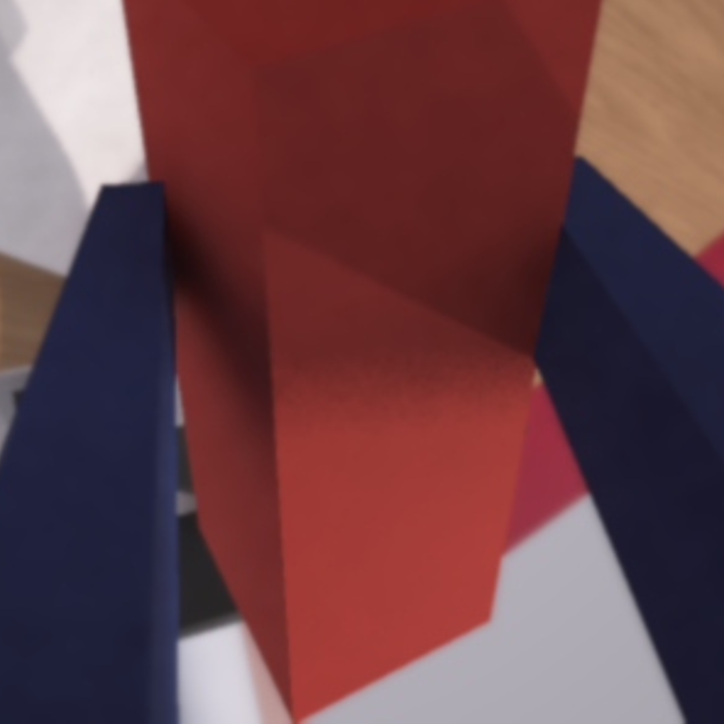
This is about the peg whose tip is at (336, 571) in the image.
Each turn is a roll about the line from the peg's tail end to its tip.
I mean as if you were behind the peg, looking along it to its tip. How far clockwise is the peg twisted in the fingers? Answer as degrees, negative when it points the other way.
-22
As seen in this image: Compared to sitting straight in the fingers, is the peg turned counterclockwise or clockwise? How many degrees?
counterclockwise, 22 degrees
